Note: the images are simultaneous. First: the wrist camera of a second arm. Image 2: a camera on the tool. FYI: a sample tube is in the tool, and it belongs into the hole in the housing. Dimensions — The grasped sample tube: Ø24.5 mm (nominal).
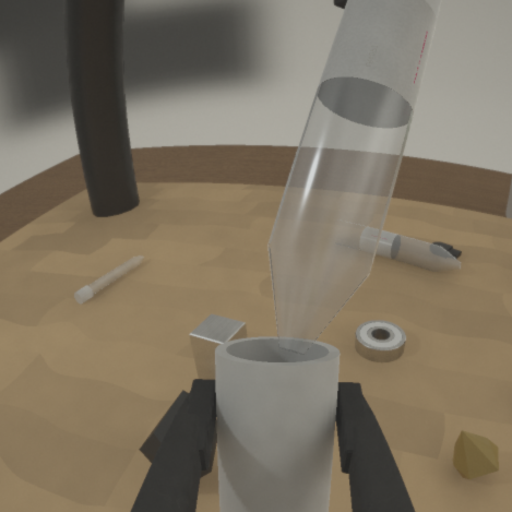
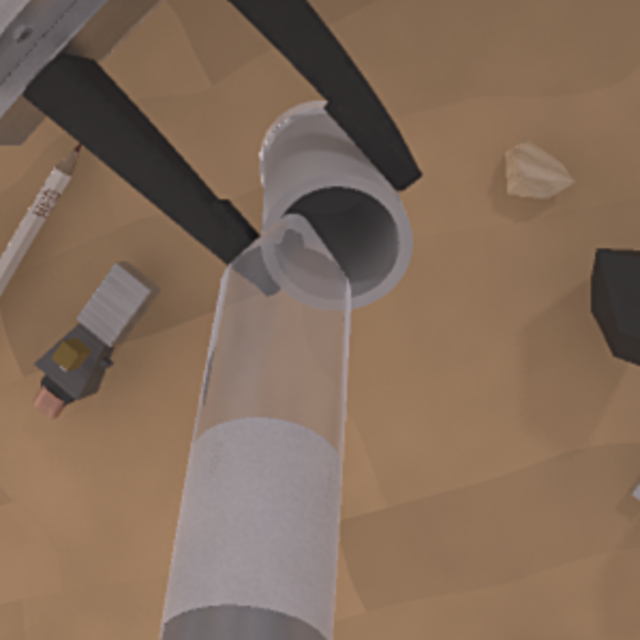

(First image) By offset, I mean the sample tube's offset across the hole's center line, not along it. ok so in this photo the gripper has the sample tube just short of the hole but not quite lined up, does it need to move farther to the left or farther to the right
farther to the left
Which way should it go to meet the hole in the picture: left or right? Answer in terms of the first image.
Left
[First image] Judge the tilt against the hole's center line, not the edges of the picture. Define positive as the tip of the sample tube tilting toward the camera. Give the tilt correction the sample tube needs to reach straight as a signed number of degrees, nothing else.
-10
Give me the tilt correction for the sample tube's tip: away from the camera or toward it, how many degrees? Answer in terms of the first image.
Away from the camera, 10°
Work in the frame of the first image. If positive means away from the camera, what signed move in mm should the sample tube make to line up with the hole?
+9.7 mm
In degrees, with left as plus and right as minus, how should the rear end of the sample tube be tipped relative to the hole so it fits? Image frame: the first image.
+15°
